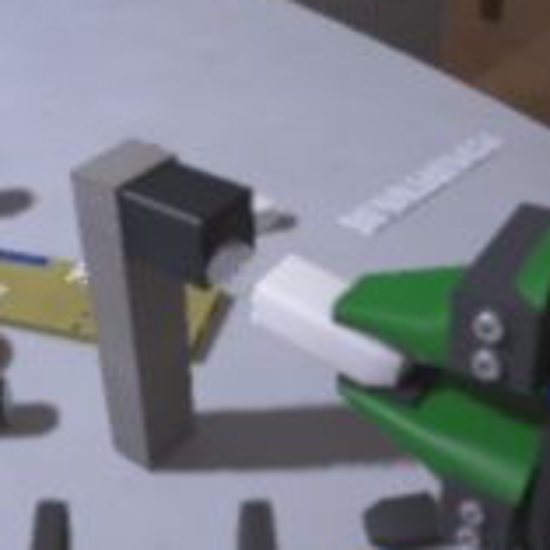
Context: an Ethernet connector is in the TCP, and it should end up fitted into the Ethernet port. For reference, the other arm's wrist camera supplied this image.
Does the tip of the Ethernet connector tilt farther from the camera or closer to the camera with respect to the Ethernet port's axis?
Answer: Closer
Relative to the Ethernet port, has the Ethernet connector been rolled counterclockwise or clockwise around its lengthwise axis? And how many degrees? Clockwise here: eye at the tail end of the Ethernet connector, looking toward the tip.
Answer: Hard to tell from this view: probably between 9 degrees clockwise and 24 degrees counterclockwise. I'd look again from closer, or from another side.
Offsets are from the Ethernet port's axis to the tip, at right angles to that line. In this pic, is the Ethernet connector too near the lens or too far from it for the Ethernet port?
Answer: Too near
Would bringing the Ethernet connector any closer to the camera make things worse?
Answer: Yes
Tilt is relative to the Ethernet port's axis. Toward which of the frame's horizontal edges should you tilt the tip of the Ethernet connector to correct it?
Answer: Toward the bottom edge
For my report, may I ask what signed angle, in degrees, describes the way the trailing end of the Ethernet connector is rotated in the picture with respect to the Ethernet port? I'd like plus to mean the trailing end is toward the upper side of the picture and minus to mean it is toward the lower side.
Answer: -4°
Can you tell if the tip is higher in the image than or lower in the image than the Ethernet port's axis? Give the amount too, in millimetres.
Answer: Lower, 5.3 mm
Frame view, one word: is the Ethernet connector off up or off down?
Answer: down
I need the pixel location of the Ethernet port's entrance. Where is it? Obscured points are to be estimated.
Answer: (230, 240)
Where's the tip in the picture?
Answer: (223, 260)
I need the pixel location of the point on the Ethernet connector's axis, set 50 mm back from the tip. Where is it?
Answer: (400, 356)
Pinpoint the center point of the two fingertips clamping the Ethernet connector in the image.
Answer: (348, 333)
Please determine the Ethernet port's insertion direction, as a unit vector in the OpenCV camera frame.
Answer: [-0.73, -0.33, 0.60]
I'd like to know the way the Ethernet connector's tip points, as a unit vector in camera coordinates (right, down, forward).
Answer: [-0.74, -0.42, 0.53]
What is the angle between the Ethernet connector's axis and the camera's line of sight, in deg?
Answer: 63 degrees
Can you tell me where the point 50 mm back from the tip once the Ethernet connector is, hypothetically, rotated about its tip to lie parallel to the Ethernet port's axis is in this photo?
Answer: (404, 339)
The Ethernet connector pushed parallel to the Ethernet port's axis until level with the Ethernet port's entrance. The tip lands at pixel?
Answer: (216, 257)
